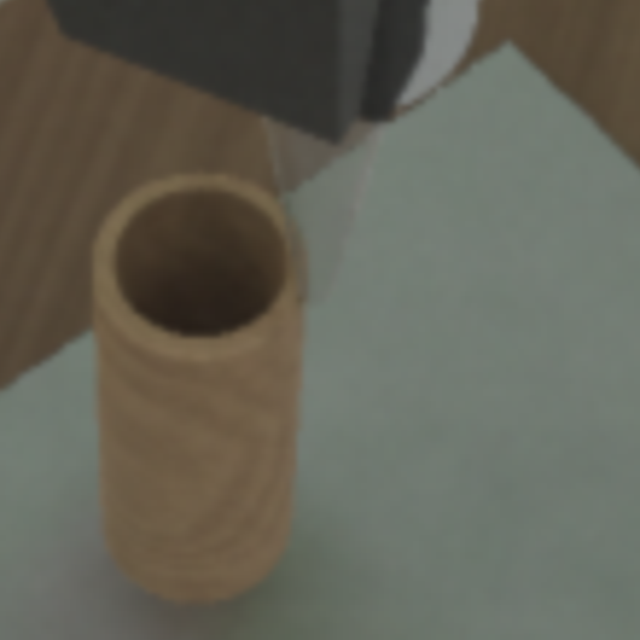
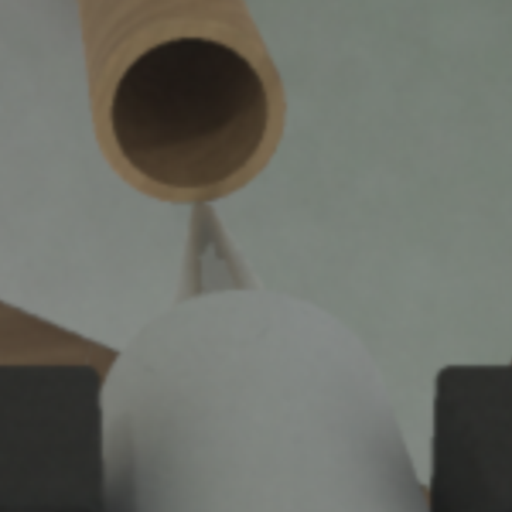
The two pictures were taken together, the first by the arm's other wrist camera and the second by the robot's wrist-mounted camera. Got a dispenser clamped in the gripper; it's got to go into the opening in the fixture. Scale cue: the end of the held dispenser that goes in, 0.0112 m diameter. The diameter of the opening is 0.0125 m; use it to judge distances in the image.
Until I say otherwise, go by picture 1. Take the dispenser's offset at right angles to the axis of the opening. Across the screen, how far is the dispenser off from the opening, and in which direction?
8.3 mm to the right

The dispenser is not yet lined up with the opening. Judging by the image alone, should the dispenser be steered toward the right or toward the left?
Toward the left

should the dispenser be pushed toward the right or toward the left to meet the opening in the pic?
toward the left

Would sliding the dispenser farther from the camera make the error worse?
No
